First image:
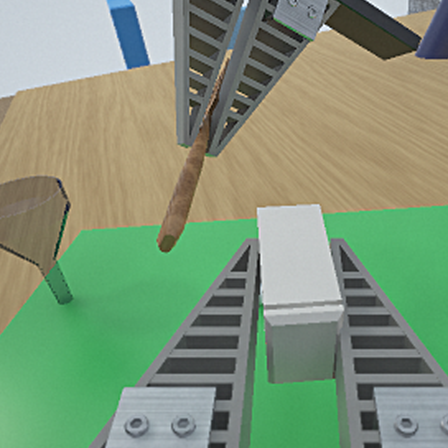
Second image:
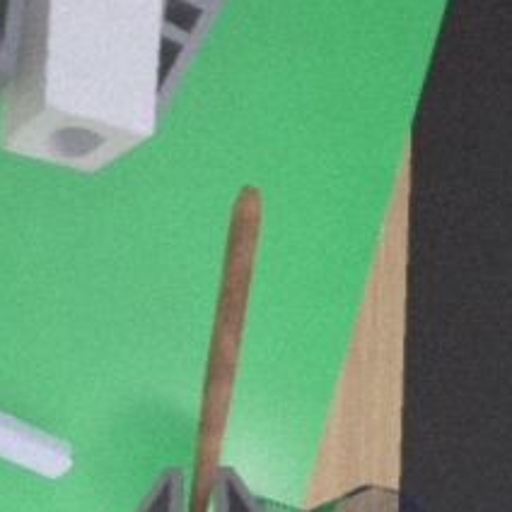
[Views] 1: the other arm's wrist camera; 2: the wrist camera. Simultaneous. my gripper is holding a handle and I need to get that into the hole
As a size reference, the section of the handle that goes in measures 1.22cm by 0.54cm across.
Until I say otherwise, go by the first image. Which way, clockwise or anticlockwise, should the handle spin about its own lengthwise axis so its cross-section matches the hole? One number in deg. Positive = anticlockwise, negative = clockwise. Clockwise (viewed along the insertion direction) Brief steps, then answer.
Across its leading end, its midline runs from (161, 241) to (172, 246)
Matched to the hole, that would run from (161, 243) to (173, 243)
So it's rolled about 30° anticlockwise
Answer: -30

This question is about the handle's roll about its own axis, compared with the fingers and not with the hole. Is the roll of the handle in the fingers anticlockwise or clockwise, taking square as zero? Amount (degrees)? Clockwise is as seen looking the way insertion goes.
Clockwise, 1°

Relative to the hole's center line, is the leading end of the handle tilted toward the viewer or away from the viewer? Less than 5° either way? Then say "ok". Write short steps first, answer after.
Leading end at (167, 243)
50 mm back along its center line: (198, 148)
If it were straight, that would be at (181, 154)
The difference has a component of 7.1 px toward the viewer
At about 2.59 px/mm, that's 7.1 / 2.59 = 2.7 mm
Its rear end leans asin(2.7 / 50) = 3° that way, so its leading end points away from the viewer
Answer: ok

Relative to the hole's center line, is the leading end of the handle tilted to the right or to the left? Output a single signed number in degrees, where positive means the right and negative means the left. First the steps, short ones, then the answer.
Leading end at (167, 243)
50 mm back along its center line: (198, 148)
If it were straight, that would be at (181, 154)
The difference has a component of 17.4 px to the right
At about 2.92 px/mm, that's 17.4 / 2.92 = 6.0 mm
Its rear end leans asin(6.0 / 50) = 7° that way, so its leading end points to the left
Answer: -7
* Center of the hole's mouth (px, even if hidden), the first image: (288, 239)
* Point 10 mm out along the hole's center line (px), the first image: (285, 218)
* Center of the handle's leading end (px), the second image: (249, 193)
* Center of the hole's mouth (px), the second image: (72, 143)
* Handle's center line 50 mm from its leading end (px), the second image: (205, 464)
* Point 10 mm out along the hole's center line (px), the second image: (68, 208)
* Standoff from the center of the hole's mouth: 0.6 mm
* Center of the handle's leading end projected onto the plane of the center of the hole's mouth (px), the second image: (249, 190)
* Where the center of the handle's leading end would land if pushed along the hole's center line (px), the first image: (167, 245)

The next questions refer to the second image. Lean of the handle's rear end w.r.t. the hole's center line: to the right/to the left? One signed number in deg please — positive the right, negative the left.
-5

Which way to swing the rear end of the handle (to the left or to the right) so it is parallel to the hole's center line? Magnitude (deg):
Right, 5°
